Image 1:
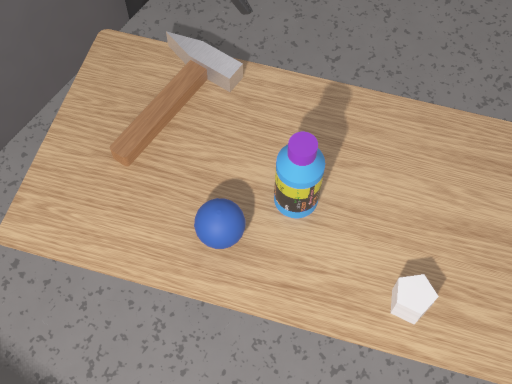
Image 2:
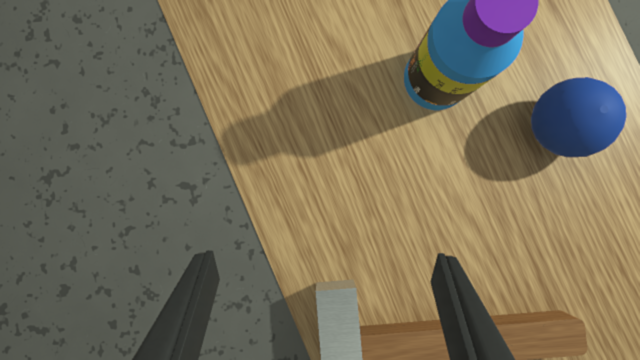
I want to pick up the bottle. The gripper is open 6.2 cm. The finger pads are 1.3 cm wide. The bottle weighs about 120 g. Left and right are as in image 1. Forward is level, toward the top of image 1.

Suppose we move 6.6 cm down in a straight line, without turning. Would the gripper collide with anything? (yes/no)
no
